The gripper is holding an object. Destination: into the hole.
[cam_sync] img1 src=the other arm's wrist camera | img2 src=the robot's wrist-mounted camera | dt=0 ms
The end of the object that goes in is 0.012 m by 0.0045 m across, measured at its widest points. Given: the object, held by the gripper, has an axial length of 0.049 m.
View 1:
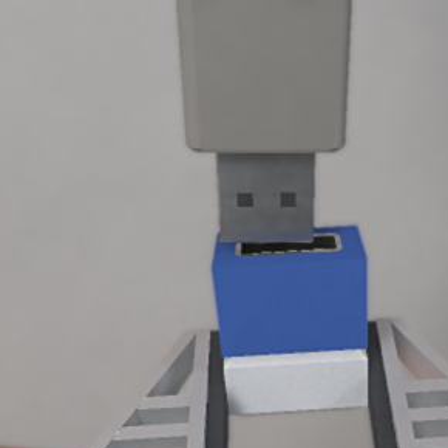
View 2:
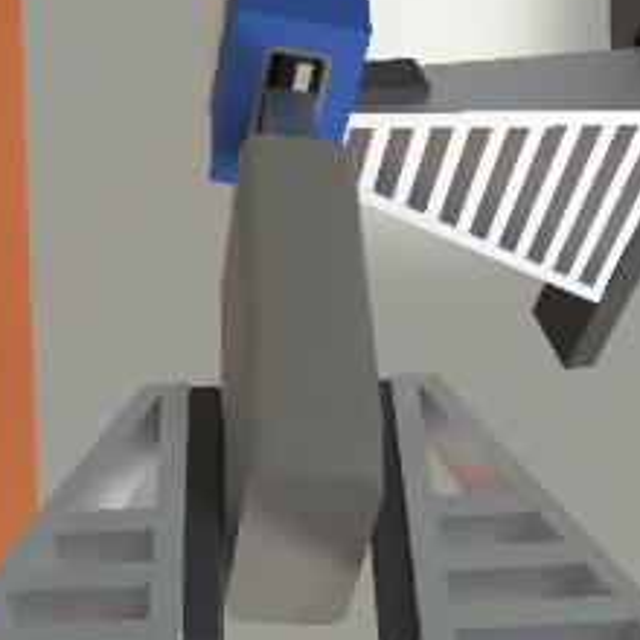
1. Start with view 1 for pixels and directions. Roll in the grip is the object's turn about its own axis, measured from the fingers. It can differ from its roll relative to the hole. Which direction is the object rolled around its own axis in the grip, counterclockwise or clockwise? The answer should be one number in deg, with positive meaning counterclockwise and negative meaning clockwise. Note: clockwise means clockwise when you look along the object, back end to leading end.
-10

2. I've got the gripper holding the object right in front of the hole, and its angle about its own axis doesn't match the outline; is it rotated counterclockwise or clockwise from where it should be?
It's rotated 2° counterclockwise from where it should be.

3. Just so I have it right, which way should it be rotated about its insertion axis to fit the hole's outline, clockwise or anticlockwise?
Clockwise

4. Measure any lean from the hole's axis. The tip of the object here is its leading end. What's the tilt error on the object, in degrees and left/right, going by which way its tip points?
4° left

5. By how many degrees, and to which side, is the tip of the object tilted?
4° to the left

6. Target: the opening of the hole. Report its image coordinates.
(288, 245)

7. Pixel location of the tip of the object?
(266, 237)

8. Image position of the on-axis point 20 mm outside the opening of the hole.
(278, 83)

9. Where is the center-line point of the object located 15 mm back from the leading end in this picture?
(265, 117)

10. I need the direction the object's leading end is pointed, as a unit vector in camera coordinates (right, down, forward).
[-0.02, 0.85, 0.52]

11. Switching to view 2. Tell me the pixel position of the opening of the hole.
(287, 110)

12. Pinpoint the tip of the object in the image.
(282, 142)

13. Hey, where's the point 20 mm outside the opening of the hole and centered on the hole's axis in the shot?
(292, 258)

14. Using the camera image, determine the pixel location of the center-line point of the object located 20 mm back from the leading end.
(288, 281)

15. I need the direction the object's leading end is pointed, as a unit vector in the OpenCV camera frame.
[-0.07, -0.75, 0.66]

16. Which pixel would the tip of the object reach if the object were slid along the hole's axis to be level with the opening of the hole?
(281, 134)

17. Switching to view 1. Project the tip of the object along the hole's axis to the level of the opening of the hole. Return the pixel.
(267, 246)
